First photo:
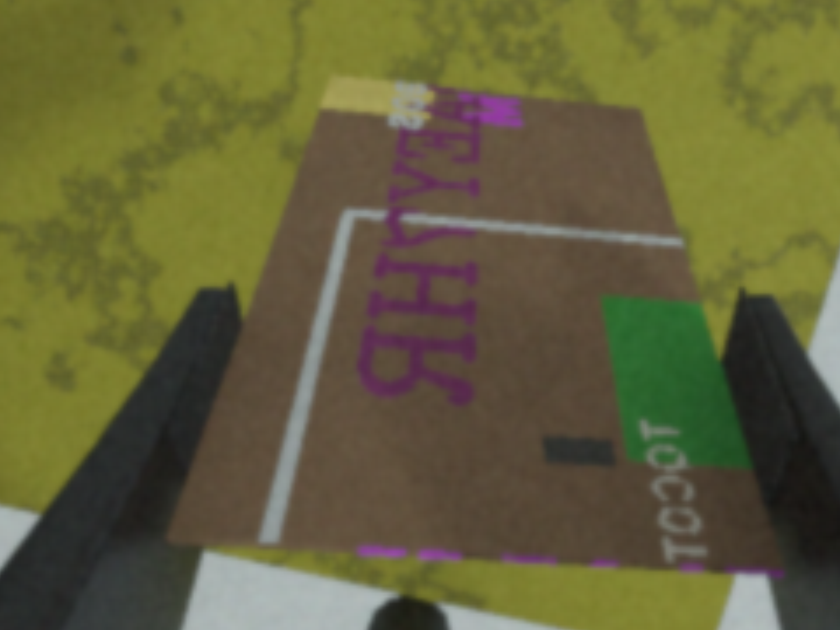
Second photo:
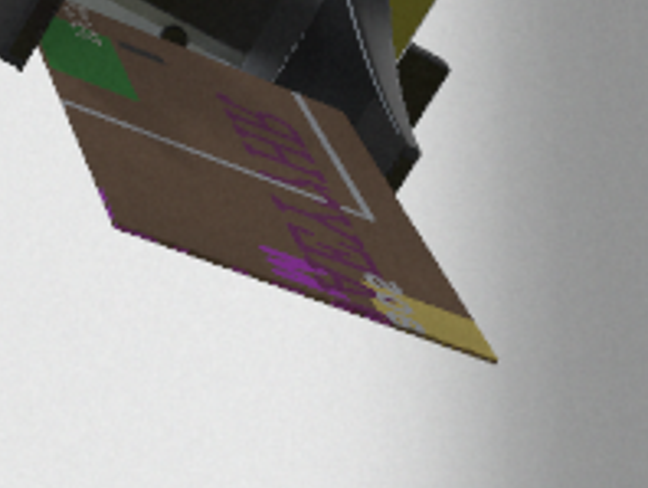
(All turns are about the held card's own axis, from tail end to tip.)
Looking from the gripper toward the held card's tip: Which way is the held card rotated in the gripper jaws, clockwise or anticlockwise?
Clockwise
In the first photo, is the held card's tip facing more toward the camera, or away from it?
Away
